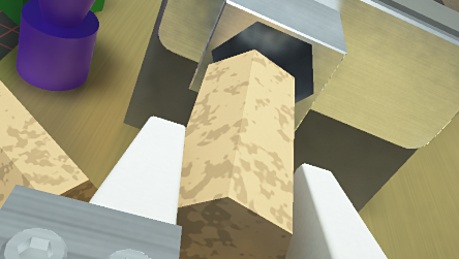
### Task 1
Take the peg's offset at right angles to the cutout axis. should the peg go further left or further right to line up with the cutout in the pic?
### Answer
further right

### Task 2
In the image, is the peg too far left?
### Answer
Yes

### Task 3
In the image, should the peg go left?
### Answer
No

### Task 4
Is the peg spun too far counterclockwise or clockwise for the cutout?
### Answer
Clockwise

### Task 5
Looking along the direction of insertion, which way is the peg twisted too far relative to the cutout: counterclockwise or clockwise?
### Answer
clockwise

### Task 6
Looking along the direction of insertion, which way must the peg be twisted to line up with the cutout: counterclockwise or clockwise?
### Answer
counterclockwise

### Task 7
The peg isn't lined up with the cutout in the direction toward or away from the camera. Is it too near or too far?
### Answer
Too far
